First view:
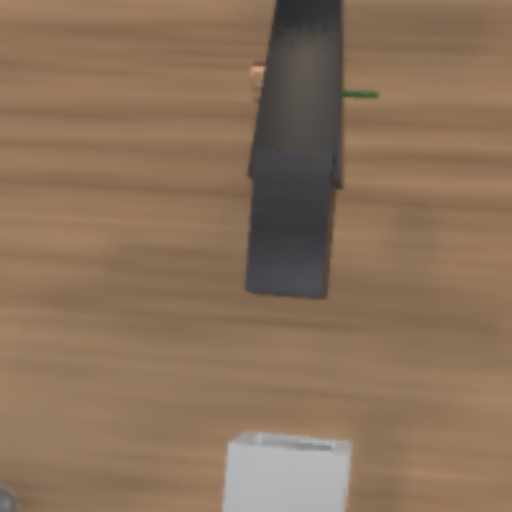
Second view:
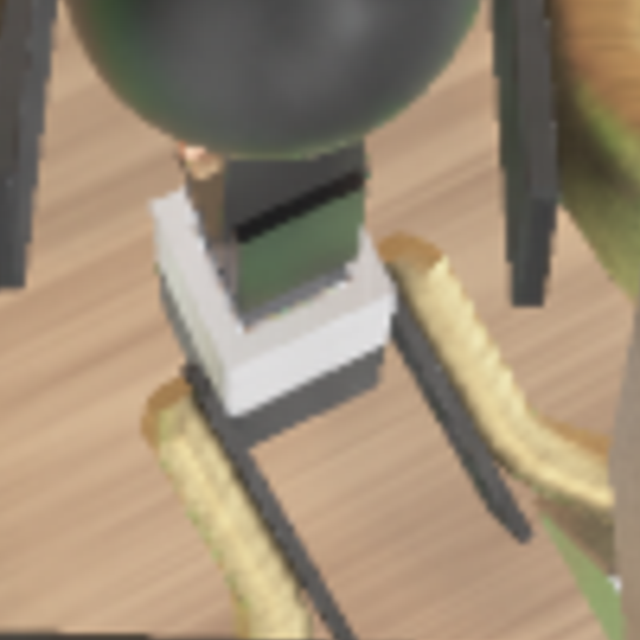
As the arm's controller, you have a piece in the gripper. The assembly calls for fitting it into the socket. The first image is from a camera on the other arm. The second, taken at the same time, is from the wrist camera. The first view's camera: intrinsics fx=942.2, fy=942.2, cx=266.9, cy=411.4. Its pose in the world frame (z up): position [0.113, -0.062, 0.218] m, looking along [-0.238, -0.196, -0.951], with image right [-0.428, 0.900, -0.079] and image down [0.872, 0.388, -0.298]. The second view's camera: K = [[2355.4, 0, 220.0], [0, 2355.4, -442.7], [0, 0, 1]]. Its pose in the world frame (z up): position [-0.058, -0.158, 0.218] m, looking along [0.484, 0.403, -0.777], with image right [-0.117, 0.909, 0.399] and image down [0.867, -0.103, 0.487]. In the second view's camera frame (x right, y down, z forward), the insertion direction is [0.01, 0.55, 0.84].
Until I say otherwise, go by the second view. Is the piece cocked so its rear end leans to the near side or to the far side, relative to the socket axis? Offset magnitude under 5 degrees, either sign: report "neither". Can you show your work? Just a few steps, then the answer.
If it were straight, the piece would be seen about 17° from end-on
It's seen about 17° from end-on
Its rear end leans 17 - 17 = 0°
Answer: neither
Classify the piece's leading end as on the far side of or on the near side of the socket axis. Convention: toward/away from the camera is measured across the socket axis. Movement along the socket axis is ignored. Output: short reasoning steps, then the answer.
The second view: tip at [272, 230], socket at [271, 247]
The first view: tip at [287, 296], socket at [293, 442]
Let g be the gap along the axis, d the offset away from the second view's camera, and s the offset to the right in the second view
s ≈ 0.0 mm
In the second view it looks 1.2 mm out along the axis: 0.29 g + 0.96 d = 1.2
In the first view it looks 18.5 mm out along the axis: 0.99 g + 0.1 d - 0.07 s = 18.5
Solving: g = 19.1 mm, d = -4.5 mm
Answer: near side
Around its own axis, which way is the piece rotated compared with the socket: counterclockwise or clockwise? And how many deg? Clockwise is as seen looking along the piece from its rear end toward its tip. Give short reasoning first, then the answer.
Across its tip, its midline runs from [216, 256] to [327, 204]
Matched to the socket, that would run from [216, 256] to [327, 204]
So it's rolled about 0°
Answer: 0 degrees
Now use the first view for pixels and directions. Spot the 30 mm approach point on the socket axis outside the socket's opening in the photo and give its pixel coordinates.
[313, 215]
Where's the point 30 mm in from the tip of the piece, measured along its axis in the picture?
[306, 55]
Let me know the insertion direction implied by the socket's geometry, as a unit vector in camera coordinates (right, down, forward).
[-0.09, 0.99, 0.09]
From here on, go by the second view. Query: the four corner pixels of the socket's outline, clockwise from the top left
[192, 218], [299, 169], [352, 276], [243, 327]
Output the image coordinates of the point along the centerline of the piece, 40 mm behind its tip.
[274, 26]
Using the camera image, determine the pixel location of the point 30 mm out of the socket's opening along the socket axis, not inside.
[275, 119]
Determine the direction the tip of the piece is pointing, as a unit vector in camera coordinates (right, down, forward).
[0.01, 0.54, 0.84]
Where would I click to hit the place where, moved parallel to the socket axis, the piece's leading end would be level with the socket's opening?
[270, 303]
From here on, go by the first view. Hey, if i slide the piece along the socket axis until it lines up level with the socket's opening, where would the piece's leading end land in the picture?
[274, 443]
